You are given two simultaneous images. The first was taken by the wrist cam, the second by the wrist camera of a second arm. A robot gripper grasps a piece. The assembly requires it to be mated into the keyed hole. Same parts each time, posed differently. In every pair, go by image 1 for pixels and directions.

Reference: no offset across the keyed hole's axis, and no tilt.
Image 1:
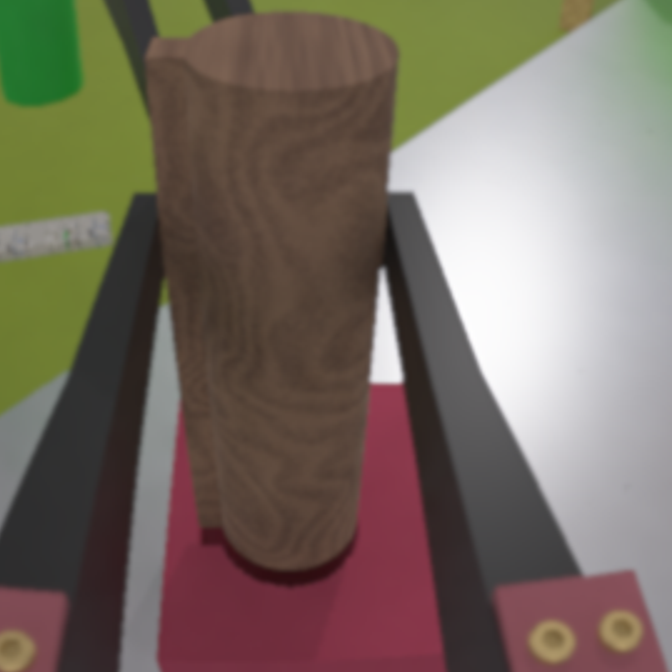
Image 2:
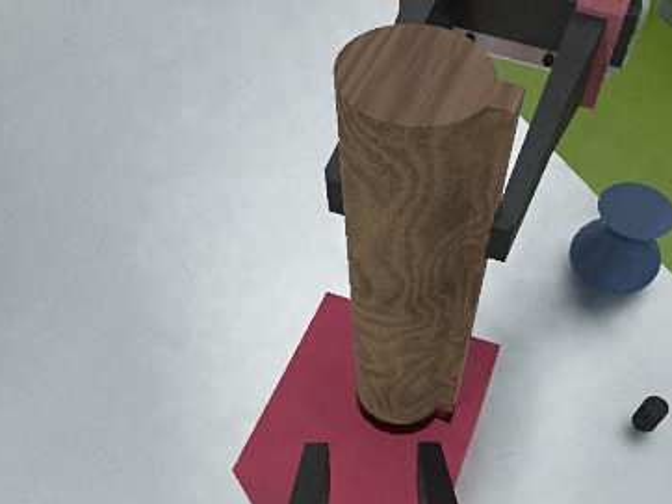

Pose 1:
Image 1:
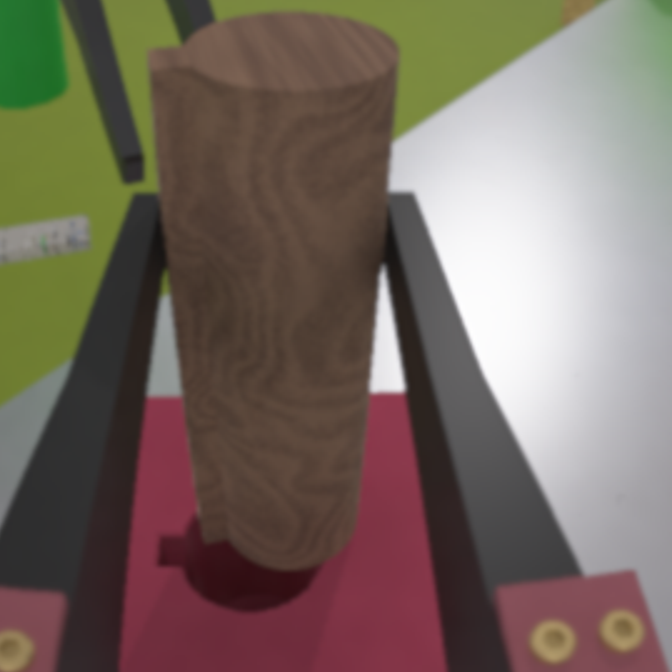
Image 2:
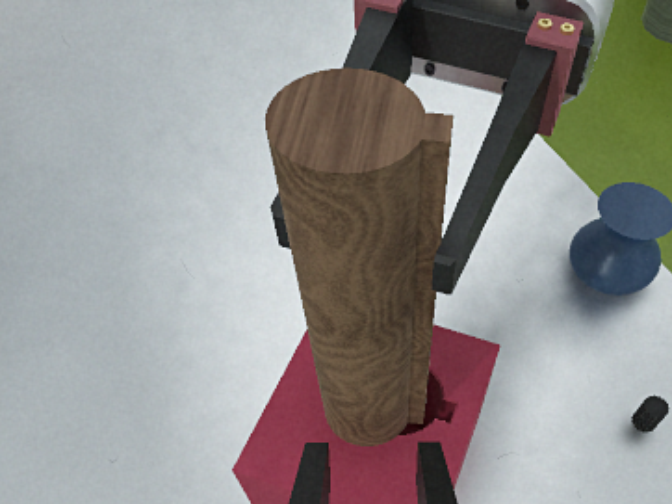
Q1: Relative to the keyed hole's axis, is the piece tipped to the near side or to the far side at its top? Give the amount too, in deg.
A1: near side, 0.1°
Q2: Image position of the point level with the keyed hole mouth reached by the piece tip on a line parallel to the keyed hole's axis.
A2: [289, 514]
